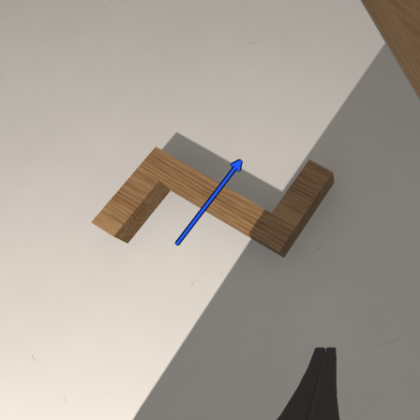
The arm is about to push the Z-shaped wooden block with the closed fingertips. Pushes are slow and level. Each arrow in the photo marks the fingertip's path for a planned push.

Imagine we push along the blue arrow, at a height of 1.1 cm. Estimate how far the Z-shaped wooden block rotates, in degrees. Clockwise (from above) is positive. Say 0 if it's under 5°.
23
